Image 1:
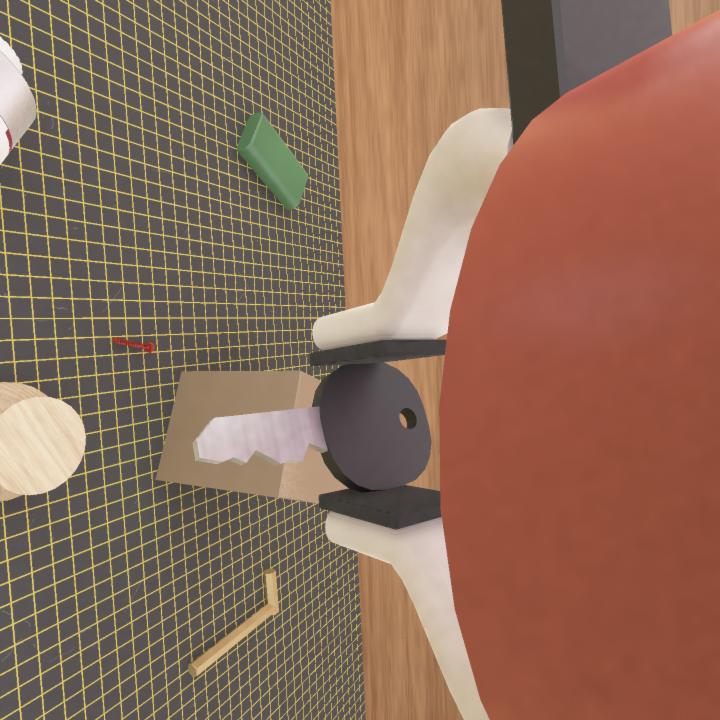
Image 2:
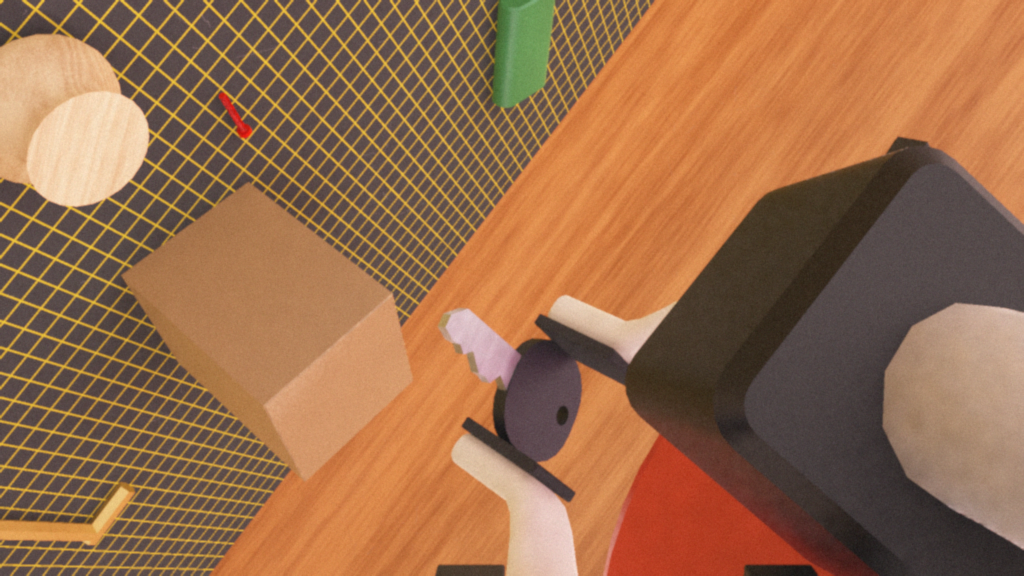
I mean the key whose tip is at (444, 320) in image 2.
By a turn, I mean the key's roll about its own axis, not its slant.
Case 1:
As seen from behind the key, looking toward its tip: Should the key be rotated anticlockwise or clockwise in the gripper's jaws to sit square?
anticlockwise

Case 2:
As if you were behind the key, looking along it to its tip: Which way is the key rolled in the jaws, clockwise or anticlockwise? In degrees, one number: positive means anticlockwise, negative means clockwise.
-16

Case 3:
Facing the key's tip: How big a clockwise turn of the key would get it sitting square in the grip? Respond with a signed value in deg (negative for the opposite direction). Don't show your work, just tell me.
16

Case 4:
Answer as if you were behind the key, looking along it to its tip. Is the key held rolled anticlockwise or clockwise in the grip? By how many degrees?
16 deg clockwise
